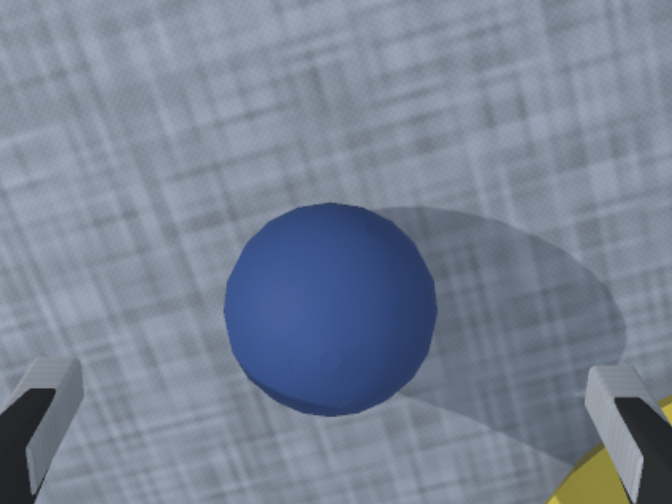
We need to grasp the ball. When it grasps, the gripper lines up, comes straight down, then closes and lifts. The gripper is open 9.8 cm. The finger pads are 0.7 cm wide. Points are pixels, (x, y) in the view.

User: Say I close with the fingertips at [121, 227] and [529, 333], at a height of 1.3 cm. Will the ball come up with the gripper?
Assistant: Yes.
